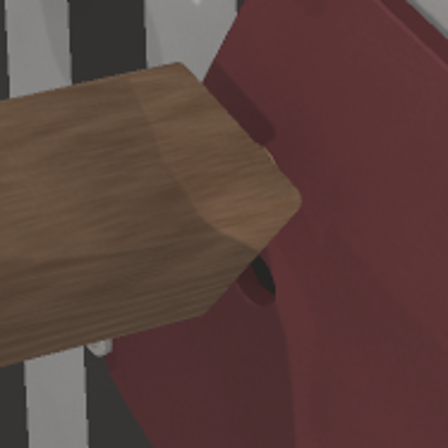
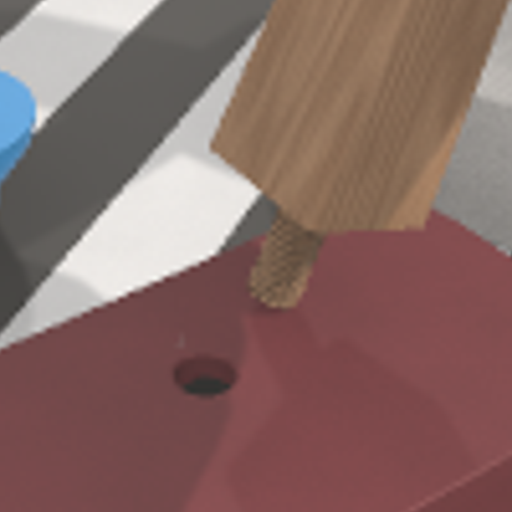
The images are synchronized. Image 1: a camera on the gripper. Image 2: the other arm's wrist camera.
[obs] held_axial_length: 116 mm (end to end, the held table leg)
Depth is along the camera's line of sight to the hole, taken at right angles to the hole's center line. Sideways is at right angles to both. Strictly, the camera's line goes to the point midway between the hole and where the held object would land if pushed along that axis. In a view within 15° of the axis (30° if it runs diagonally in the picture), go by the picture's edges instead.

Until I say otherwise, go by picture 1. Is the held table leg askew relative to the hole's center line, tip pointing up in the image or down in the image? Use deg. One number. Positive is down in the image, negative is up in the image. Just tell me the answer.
4
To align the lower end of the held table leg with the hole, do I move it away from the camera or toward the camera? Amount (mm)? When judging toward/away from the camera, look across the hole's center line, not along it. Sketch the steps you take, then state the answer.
Picture 1: tip at (254, 169), hole at (250, 276)
Picture 2: tip at (272, 294), hole at (205, 373)
Let g be the gap along the axis, d the offset away from picture 1's camera, and s the offset downward in picture 1
s ≈ -12.4 mm
In picture 1 it looks -7.7 mm out along the axis: 0.8 g + 0.6 d + 0.02 s = -7.7
In picture 2 it looks 9.4 mm across the axis (right is positive): -0.95 d + 0.32 s = 9.4
Solving: g = 1.2 mm, d = -14.1 mm
=> away, 14.1 mm
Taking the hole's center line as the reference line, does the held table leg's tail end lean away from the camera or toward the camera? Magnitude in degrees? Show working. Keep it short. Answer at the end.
If it were straight, the held table leg would be seen about 51° from end-on
It's seen about 30° from end-on
Its tail end leans 51 - 30 = 21° toward the camera, so its tip points away from the camera
=> toward, 21°
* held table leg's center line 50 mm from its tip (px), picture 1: (34, 222)
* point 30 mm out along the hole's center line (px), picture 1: (92, 353)
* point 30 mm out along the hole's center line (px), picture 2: (208, 189)
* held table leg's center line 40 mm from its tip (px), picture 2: (378, 39)
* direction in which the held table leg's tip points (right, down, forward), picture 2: [-0.33, 0.81, 0.48]
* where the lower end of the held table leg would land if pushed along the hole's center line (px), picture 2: (271, 302)
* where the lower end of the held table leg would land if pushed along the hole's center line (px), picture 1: (261, 166)
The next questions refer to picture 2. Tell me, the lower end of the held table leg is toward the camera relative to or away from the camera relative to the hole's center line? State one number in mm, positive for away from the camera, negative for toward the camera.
16.5
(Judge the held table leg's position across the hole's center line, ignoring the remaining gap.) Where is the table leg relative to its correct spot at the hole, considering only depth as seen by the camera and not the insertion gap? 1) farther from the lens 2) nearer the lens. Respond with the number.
1
